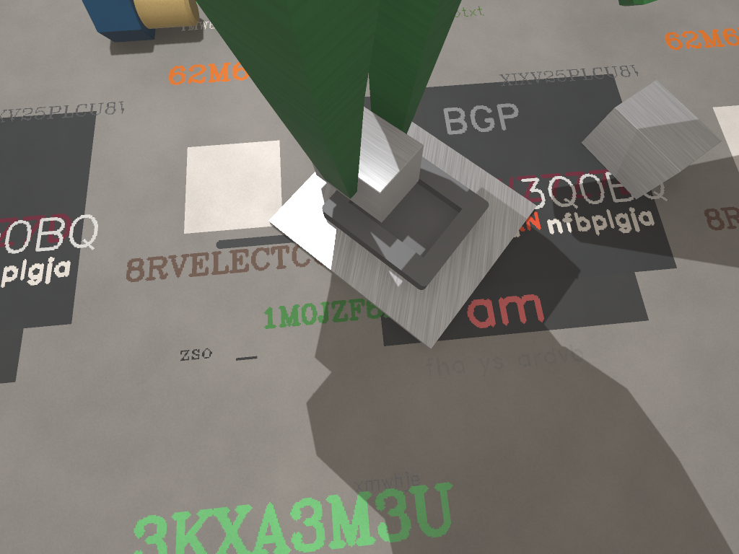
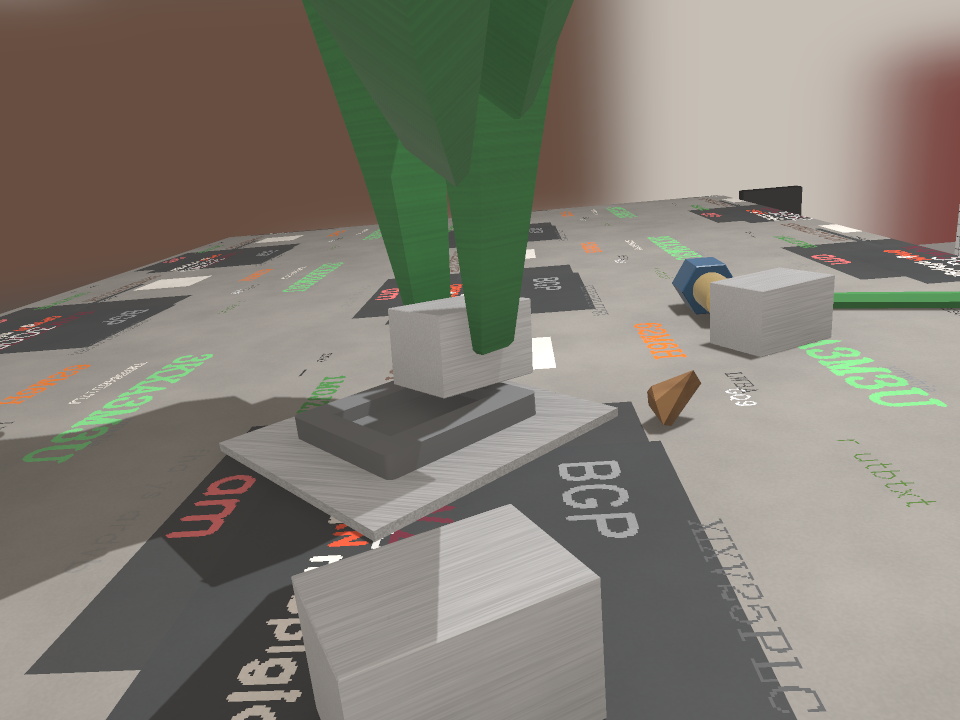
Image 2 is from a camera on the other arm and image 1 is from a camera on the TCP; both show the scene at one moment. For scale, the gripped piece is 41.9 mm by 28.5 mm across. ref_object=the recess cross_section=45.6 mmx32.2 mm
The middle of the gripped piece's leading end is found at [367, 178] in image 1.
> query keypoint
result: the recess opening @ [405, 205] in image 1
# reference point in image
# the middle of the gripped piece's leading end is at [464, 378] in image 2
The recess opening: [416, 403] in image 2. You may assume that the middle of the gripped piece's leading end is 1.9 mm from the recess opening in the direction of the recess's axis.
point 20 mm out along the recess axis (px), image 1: [410, 184]
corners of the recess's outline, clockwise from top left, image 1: [388, 157], [462, 208], [423, 257], [348, 202]
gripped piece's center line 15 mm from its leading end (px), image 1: [364, 159]
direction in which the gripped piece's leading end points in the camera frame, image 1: [0.06, 0.28, 0.96]
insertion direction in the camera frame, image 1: [-0.01, 0.25, 0.97]
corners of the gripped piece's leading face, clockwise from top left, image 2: [394, 384], [480, 361], [532, 372], [444, 398]
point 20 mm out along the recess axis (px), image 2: [409, 347]
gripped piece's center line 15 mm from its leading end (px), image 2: [461, 338]
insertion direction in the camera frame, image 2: [0.09, 0.95, 0.29]
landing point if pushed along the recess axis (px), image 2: [464, 383]
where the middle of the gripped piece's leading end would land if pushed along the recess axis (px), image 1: [366, 180]
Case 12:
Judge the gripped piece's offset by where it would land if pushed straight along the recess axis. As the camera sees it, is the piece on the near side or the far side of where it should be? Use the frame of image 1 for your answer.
the far side
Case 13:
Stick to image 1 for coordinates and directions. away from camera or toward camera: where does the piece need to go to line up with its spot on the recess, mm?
toward camera, 11.5 mm
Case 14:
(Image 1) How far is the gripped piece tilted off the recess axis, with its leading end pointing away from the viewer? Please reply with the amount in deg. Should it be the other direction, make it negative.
-1
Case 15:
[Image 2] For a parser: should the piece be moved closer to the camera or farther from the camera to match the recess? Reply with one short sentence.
It should be moved closer to the camera.
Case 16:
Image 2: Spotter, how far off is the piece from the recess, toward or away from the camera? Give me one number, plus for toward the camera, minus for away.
-15.1 mm
